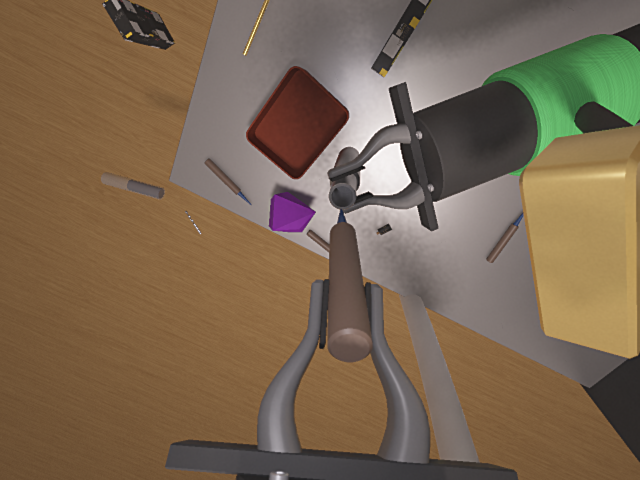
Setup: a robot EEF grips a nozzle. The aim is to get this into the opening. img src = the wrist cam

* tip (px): [341, 210]
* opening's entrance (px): [342, 196]
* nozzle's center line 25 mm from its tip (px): [342, 227]
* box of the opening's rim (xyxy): [331, 186, 353, 207]
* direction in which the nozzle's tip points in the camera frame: [0.04, -0.45, 0.89]
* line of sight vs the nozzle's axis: 21°
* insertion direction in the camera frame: [0.11, -0.42, 0.90]
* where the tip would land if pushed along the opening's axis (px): [341, 208]
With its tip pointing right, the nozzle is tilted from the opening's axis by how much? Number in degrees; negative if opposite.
-5
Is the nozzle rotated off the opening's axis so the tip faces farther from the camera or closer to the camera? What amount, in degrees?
1° closer
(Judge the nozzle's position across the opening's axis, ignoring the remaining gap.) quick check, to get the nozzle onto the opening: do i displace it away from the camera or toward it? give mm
toward the camera, 7.3 mm
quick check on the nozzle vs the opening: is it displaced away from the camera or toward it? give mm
away from the camera, 7.3 mm
